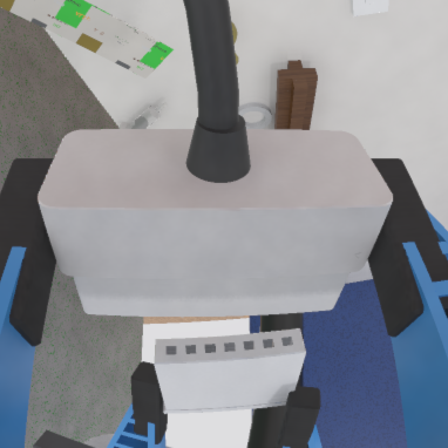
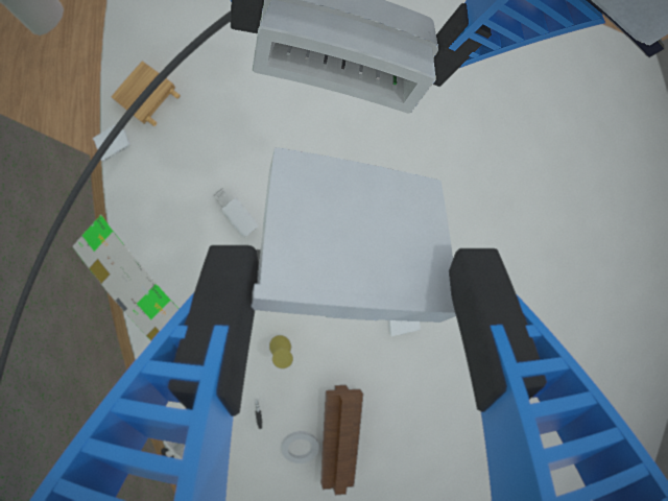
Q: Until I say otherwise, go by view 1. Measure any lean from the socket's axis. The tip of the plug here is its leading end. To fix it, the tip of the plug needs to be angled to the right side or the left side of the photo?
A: It needs to be angled to the right side.
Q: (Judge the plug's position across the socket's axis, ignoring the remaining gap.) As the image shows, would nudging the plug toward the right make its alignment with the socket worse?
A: Yes
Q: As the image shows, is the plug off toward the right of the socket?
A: Yes
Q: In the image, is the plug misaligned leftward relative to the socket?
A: No
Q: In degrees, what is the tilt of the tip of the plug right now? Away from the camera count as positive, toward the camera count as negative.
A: +4.3°
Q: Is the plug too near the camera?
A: No
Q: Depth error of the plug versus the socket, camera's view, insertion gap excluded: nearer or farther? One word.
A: farther
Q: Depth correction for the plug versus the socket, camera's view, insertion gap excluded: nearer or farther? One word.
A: nearer
